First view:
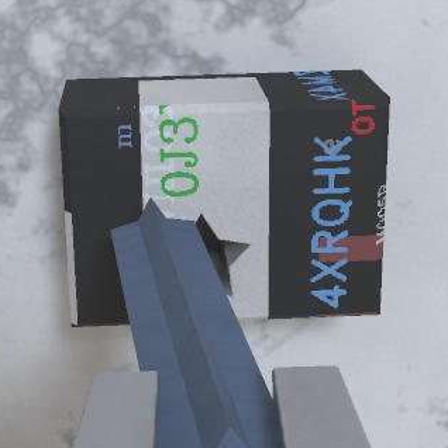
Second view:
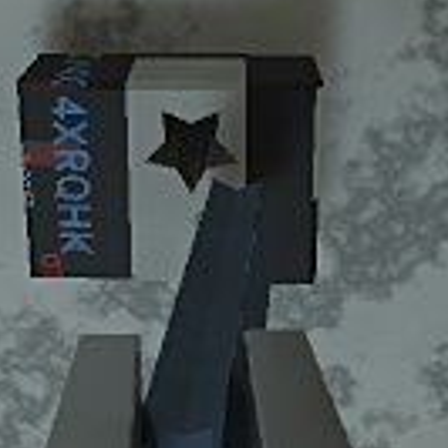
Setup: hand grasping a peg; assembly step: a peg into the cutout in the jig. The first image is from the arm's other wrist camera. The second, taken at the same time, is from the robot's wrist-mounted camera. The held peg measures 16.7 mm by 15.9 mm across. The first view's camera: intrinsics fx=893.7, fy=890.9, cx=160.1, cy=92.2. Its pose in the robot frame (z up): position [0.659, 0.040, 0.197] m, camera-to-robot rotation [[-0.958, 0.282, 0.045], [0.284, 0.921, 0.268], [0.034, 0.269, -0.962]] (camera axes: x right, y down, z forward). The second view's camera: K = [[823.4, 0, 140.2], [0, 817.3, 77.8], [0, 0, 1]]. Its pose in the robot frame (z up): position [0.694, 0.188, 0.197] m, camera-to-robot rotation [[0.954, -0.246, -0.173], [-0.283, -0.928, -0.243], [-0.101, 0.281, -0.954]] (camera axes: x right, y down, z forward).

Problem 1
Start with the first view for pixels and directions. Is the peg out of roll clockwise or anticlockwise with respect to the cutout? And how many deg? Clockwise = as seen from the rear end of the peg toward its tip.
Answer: 2° anticlockwise
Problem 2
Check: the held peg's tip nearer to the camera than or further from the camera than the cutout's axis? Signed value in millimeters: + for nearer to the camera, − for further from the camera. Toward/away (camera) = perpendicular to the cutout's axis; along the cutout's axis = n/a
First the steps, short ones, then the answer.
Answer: The first view: tip at (152, 235), cutout at (201, 261)
The second view: tip at (238, 207), cutout at (191, 148)
Let g be the gap along the axis, d the offset away from the first view's camera, and s the offset to the right in the first view
s ≈ -9.4 mm
In the first view it looks -6.7 mm out along the axis: 0.45 g + 0.89 d + 0.05 s = -6.7
In the second view it looks 11.5 mm out along the axis: 0.36 g - 0.91 d + 0.19 s = 11.5
Solving: g = 8.4 mm, d = -11.3 mm
Final answer: 11.3
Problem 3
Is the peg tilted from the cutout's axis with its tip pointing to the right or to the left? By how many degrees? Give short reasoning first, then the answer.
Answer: Tip at (152, 235)
50 mm back along its center line: (196, 375)
If it were straight, that would be at (161, 380)
The difference has a component of 35.5 px to the right
At about 6.87 px/mm, that's 35.5 / 6.87 = 5.2 mm
Its rear end leans asin(5.2 / 50) = 6° that way, so its tip points to the left
Final answer: 6° left
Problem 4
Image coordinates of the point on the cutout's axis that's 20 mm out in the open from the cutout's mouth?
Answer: (210, 308)
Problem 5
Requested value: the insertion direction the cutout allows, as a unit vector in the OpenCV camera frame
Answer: [-0.03, -0.27, 0.96]
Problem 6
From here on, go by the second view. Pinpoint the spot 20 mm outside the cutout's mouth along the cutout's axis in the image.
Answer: (186, 184)
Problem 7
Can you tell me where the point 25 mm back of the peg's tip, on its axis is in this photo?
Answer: (226, 265)
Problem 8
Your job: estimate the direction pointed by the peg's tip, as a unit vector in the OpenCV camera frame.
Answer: [0.20, -0.29, 0.94]
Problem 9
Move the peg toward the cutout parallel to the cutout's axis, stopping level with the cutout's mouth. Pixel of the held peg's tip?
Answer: (237, 191)
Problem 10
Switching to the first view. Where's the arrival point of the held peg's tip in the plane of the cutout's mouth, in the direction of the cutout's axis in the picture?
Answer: (151, 218)
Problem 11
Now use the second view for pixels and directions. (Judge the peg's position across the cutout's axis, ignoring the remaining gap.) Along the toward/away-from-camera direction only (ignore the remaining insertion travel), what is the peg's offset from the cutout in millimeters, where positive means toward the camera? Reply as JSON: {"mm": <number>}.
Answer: {"mm": -9.9}
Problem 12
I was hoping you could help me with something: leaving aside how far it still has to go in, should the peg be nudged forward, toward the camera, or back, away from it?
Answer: forward
